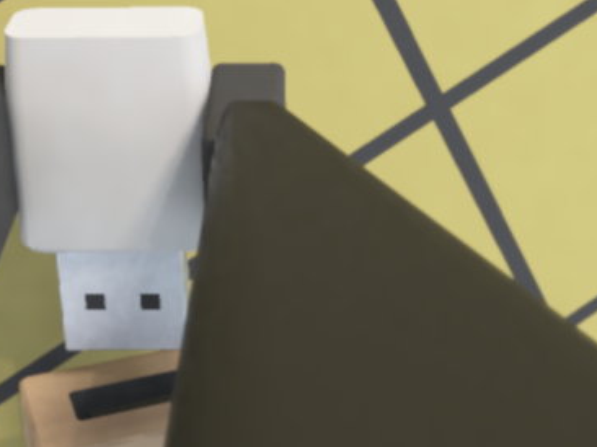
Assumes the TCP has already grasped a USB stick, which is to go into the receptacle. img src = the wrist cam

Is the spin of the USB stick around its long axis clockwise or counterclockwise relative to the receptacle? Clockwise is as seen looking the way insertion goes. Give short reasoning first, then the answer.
Across its tip, its midline runs from [68, 338] to [189, 337]
Matched to the receptacle, that would run from [69, 350] to [187, 326]
So it's rolled about 20° clockwise
Answer: clockwise
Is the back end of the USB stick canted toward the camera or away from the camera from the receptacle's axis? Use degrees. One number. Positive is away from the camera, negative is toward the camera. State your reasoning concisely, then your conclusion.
If it were straight, the USB stick would be seen about 56° from end-on
It's seen about 56° from end-on
Its back end leans 56 - 56 = 0°
Answer: 0
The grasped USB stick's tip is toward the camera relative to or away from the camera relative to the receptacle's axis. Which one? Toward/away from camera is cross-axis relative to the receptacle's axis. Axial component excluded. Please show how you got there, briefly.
Tip at [129, 338], receptacle at [135, 393]
Gap along the axis ≈ 4.4 mm
Pushed straight in, it lands at [132, 375]
Its miss has a component of 18.5 px away from the camera
Scale that way ≈ 5.92 px/mm
Offset = 18.5 / 5.92 = 3.1 mm
Answer: away
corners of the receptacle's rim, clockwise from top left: [67, 392], [190, 366], [203, 394], [77, 422]
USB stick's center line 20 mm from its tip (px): [115, 157]
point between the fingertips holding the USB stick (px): [117, 130]
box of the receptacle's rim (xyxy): [67, 366, 203, 422]
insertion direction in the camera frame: [0.01, 0.90, 0.44]
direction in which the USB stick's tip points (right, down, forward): [0.01, 0.90, 0.44]
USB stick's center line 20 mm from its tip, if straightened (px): [115, 157]
